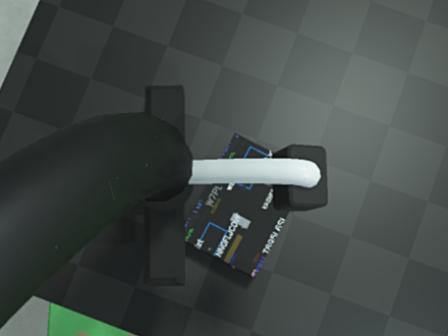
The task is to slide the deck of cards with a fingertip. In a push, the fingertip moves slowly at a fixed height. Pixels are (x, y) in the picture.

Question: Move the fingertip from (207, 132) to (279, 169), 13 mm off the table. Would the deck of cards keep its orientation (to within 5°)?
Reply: No
